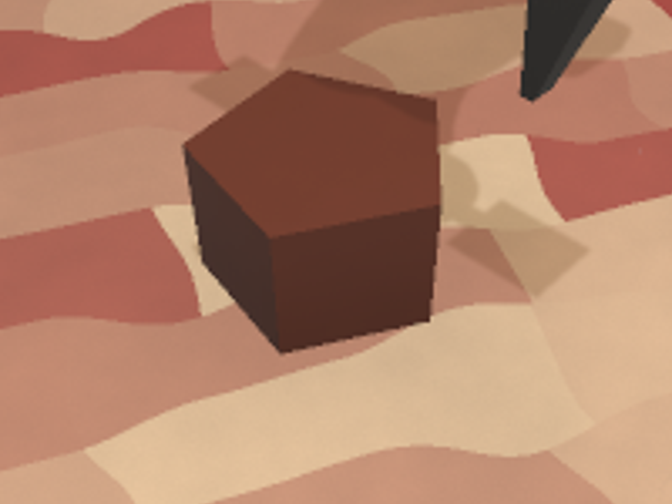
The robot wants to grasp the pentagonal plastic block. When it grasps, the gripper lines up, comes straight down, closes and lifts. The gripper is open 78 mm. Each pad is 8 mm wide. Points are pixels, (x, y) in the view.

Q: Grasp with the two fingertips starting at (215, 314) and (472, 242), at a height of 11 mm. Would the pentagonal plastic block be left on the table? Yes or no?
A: No
